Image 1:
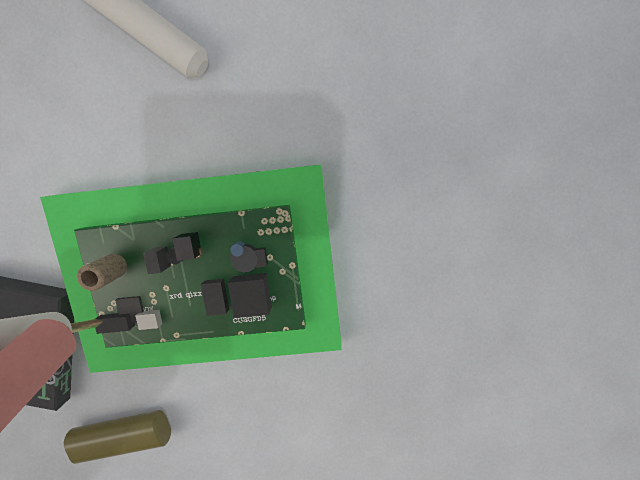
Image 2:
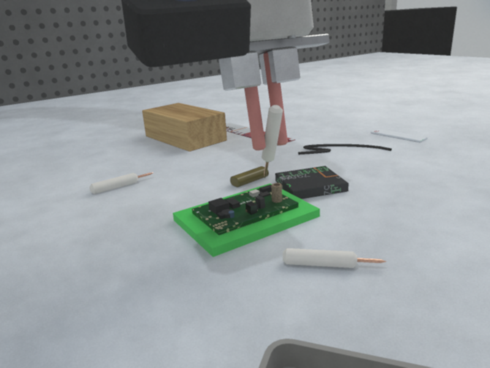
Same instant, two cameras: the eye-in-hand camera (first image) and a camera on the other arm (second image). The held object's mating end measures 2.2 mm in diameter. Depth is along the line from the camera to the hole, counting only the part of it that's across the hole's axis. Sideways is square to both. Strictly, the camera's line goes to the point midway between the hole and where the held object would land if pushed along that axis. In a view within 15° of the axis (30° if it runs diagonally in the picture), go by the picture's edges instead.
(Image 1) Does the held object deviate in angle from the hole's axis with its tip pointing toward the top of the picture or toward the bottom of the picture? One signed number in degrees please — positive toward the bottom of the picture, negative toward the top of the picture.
16
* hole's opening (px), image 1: (89, 278)
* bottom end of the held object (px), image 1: (102, 321)
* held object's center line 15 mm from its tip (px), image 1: (61, 330)
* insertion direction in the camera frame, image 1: [0.02, -0.23, 0.97]
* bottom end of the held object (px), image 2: (264, 178)
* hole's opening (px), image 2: (276, 184)
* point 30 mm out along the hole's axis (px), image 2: (275, 143)
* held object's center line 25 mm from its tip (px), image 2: (269, 148)
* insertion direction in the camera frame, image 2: [0.05, 0.92, 0.39]
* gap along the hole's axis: 0.17 cm
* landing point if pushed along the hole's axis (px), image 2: (264, 180)
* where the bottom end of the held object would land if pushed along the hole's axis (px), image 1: (106, 318)
